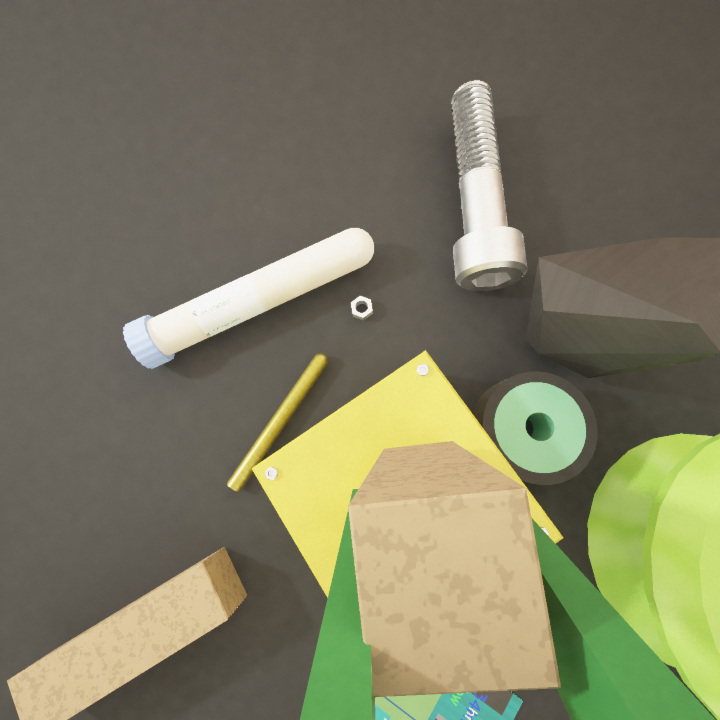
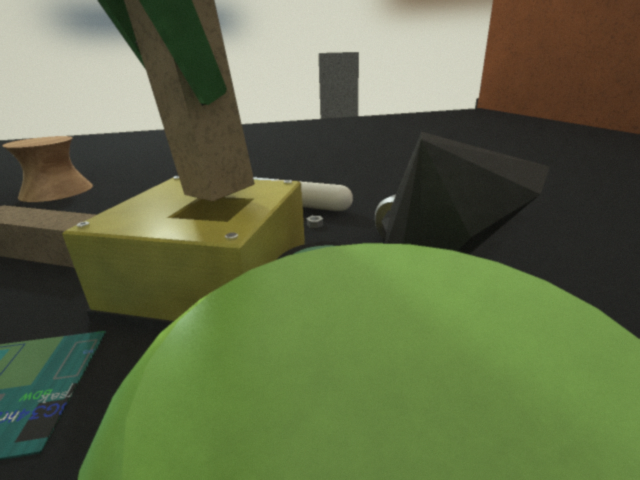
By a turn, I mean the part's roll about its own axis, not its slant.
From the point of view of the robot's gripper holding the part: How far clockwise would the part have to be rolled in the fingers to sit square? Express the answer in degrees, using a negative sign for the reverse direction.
4

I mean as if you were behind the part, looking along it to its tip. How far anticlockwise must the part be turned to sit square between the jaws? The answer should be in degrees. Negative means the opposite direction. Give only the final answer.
-4
